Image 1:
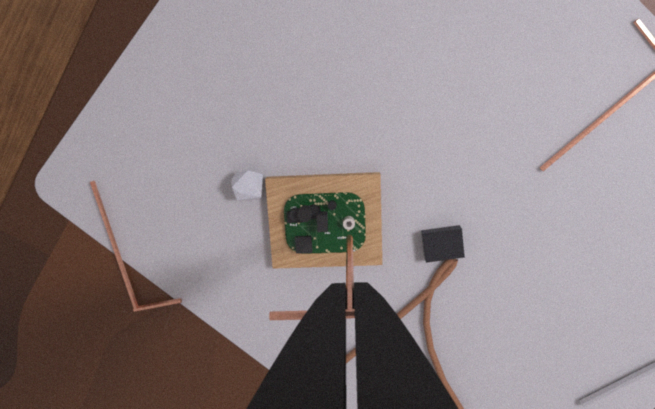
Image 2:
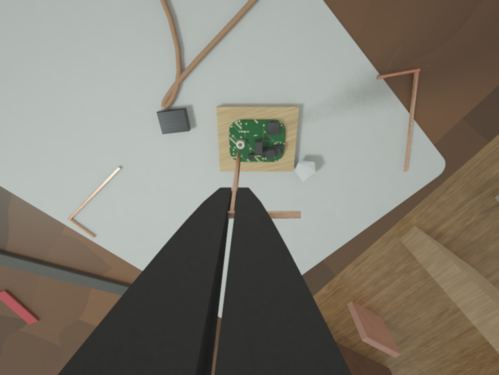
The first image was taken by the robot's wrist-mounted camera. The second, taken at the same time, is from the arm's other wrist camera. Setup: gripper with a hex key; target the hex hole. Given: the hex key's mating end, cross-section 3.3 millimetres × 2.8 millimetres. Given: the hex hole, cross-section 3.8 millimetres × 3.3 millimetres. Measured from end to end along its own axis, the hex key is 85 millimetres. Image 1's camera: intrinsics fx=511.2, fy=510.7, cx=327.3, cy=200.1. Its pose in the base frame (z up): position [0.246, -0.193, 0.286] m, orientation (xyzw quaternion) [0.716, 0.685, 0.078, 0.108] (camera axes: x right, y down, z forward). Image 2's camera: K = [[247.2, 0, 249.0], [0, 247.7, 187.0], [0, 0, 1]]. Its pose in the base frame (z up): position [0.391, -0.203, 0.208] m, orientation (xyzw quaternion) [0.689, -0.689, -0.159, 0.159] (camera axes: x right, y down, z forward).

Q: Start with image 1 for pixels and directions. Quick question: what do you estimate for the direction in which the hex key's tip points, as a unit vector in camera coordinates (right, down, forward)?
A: [0.04, -0.26, 0.96]

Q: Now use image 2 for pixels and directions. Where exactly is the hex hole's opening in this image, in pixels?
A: (240, 145)

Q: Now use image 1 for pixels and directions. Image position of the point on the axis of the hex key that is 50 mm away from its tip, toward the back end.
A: (349, 276)

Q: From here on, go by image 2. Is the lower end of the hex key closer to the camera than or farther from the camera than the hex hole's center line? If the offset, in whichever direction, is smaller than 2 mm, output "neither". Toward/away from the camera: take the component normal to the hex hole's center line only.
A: neither

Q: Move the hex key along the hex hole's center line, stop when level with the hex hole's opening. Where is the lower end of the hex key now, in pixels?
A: (240, 144)

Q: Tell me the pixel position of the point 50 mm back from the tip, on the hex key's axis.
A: (235, 182)

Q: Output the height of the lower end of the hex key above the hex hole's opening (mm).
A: 22 mm

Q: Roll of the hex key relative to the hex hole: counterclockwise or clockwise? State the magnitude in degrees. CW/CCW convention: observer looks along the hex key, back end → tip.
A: Hard to tell from this view: probably between 32 degrees clockwise and 11 degrees counterclockwise. A closer look or another angle would help.

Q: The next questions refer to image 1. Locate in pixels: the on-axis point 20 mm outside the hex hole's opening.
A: (349, 235)

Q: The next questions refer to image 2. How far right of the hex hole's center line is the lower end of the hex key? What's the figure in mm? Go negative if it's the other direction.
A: 0

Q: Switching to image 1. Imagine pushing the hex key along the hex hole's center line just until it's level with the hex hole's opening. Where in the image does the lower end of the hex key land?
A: (349, 224)

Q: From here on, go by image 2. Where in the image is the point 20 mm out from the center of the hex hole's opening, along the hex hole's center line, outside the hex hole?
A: (239, 152)

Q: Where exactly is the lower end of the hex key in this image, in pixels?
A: (239, 153)

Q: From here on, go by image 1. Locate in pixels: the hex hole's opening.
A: (348, 224)

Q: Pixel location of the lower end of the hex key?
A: (349, 237)
